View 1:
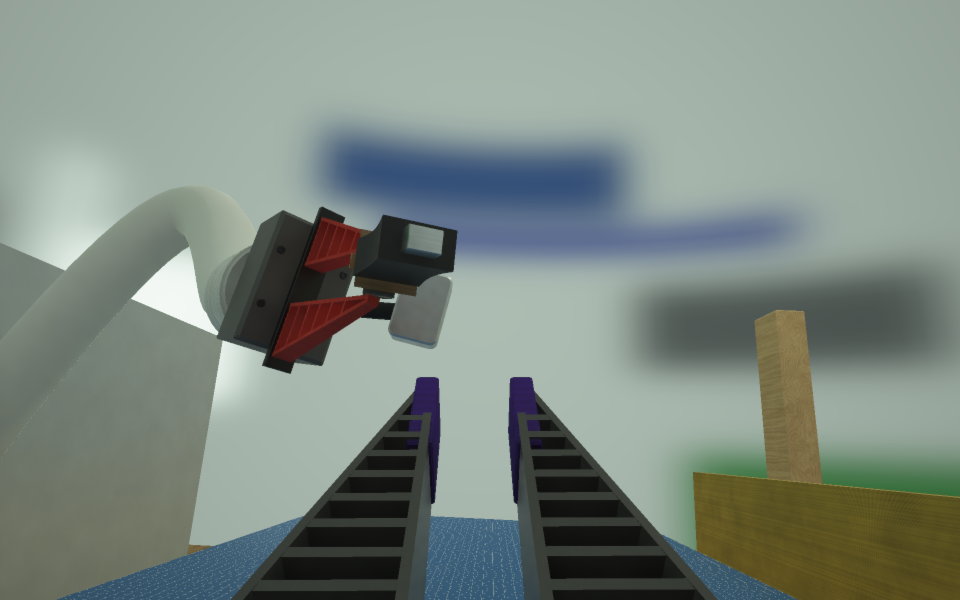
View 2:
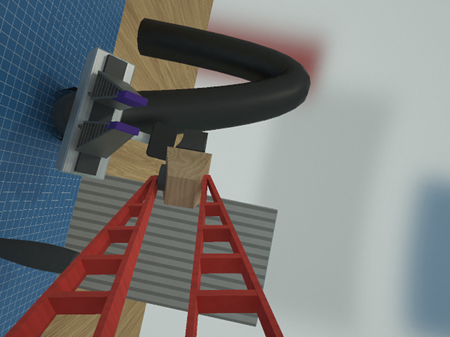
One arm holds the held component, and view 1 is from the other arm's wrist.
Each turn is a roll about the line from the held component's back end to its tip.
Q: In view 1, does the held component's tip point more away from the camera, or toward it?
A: toward
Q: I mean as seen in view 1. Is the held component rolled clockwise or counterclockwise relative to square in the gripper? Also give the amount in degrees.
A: counterclockwise, 10.9 degrees
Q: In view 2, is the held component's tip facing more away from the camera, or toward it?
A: away
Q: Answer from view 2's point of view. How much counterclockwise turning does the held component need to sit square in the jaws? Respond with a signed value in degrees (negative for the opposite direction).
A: 10.9
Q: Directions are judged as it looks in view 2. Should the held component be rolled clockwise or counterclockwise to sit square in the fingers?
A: counterclockwise
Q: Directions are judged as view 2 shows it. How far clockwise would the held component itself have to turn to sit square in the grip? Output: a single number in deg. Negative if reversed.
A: -10.9
